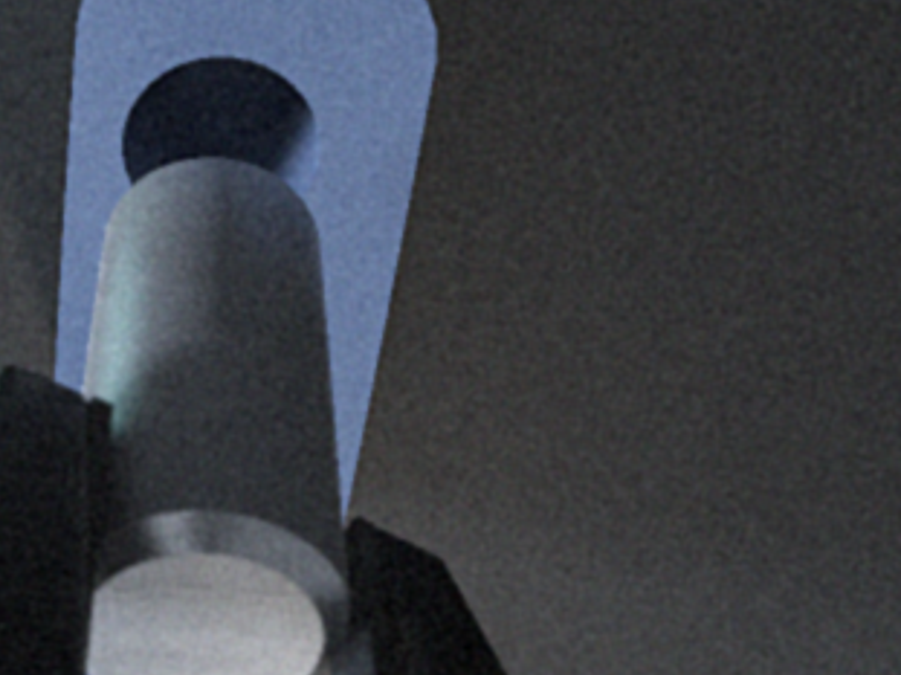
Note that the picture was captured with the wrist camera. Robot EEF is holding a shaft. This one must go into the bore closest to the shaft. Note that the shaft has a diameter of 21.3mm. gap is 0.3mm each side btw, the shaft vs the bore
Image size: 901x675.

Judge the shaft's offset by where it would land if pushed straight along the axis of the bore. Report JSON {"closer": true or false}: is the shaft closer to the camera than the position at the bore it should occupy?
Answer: {"closer": false}
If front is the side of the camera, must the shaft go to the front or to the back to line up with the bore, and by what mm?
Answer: To the front, 1.4 mm.
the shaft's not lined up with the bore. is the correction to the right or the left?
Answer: to the right
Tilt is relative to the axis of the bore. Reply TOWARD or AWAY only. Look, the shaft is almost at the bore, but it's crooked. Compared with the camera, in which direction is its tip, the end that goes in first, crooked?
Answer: TOWARD
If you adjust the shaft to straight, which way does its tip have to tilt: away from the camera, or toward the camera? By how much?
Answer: Away from the camera, 3 degrees
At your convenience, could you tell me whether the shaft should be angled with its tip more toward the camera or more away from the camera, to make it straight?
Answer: Away
